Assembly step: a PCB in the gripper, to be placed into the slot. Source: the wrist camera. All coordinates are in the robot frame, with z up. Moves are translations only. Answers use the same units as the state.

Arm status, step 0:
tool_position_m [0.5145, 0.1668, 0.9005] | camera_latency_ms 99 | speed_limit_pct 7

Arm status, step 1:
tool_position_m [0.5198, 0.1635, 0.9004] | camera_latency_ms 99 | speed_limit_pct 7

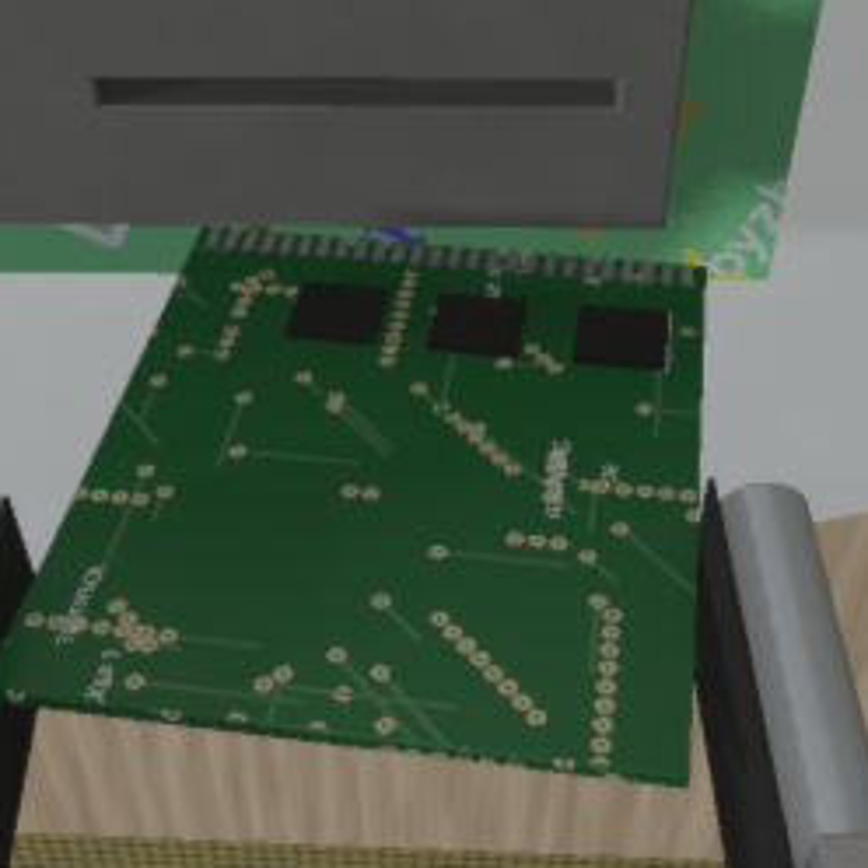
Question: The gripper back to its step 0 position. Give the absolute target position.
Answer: [0.5145, 0.1668, 0.9005]

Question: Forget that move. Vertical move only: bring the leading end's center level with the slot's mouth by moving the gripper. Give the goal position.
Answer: [0.5198, 0.1635, 0.8889]
